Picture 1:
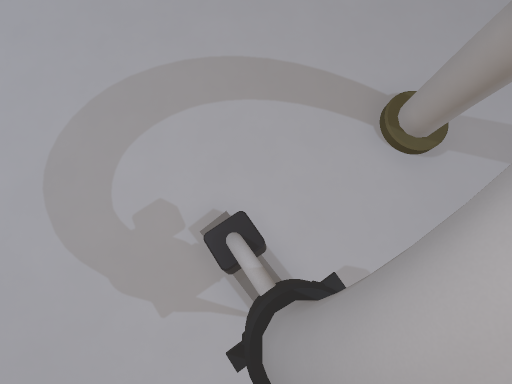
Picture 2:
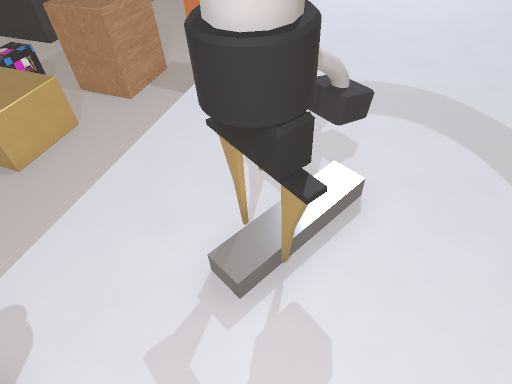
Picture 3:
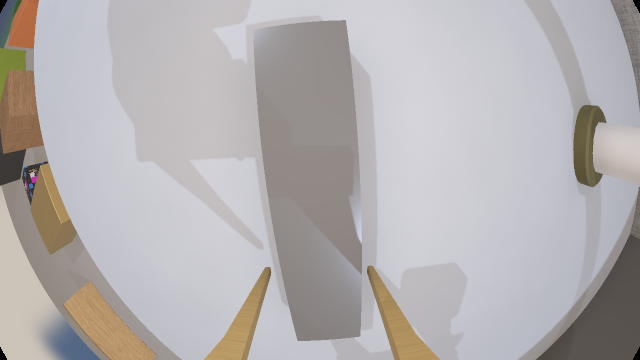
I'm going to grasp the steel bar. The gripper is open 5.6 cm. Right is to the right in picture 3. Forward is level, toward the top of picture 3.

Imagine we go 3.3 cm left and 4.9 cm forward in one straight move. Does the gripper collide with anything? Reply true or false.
true
